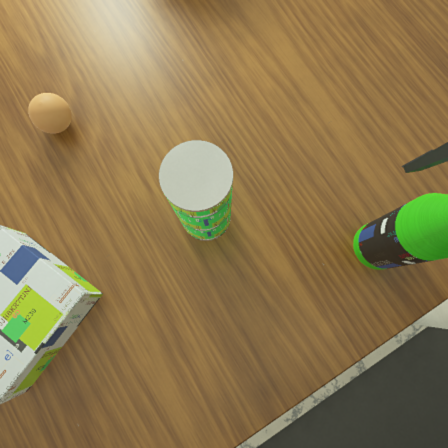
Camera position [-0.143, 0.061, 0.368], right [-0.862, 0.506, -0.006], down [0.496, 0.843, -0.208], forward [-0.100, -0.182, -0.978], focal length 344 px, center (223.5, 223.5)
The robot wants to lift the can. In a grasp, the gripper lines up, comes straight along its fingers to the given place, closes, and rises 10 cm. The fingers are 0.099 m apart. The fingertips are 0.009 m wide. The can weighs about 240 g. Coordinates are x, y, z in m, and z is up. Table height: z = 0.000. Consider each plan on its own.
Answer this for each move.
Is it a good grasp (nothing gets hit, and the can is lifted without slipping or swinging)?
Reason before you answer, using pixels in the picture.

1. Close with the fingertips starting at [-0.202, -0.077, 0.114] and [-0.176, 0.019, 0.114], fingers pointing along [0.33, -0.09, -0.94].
Open fingertips: [202, 109] and [234, 224]
Their height above the table: 0.114 m
Way in: clear.
The fingers overlap it by 0.021 m from their tips.
They meet a corner or a slope.
That's too steep for friction to hold.
Answer: No

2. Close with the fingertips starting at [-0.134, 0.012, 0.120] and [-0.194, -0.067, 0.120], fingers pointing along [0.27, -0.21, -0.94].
Open fingertips: [180, 244] and [198, 120]
Their height above the table: 0.120 m
Way in: clear.
The fingers overlap it by 0.017 m from their tips.
Width at the pads: 0.052 m
Once gripped, the pads press on it head-on.
Weight: about 240 g
Center of mass: [202, 200]
The pads can hold that.
Answer: Yes

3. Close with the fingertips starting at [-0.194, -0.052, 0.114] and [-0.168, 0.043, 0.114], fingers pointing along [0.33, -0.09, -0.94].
Open fingertips: [208, 138] and [241, 258]
Their height above the table: 0.114 m
Way in: clear.
The fingers overlap it by 0.022 m from their tips.
They meet a corner or a slope.
That's too steep for friction to hold.
Answer: No
